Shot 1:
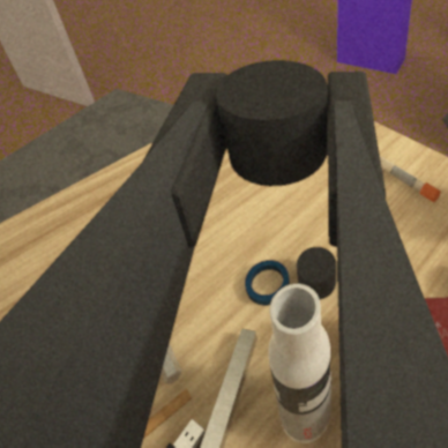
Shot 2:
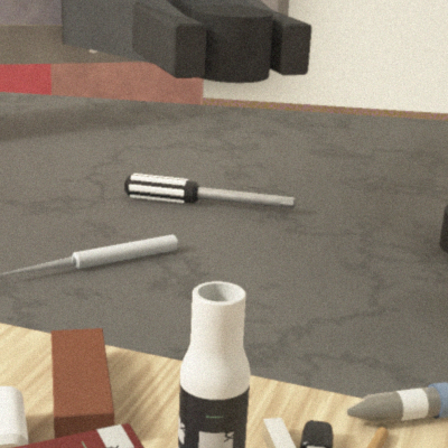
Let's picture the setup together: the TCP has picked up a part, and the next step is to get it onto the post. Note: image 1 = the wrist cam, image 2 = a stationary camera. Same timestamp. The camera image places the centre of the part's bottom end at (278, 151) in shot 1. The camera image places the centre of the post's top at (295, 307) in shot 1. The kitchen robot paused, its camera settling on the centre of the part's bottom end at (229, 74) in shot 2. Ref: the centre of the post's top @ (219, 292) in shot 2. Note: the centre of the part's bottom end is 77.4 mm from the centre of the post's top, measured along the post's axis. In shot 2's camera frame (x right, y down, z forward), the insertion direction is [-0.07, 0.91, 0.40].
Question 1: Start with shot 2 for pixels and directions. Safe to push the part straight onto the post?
Yes. It's lined up and straight, so slide it straight on.
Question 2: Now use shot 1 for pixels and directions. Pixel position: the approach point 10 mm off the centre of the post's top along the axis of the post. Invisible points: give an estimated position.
(293, 292)
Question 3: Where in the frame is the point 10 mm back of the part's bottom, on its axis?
(275, 120)
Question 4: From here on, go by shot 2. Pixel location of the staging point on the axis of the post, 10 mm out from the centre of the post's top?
(220, 266)
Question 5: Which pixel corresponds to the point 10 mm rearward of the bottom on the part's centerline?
(231, 43)
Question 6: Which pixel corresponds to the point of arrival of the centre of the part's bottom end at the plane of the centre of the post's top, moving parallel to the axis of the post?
(218, 291)
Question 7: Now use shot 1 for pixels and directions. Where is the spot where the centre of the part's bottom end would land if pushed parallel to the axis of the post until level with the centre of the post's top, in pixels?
(294, 308)
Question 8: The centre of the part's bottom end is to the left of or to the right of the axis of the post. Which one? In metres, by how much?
0.000 m
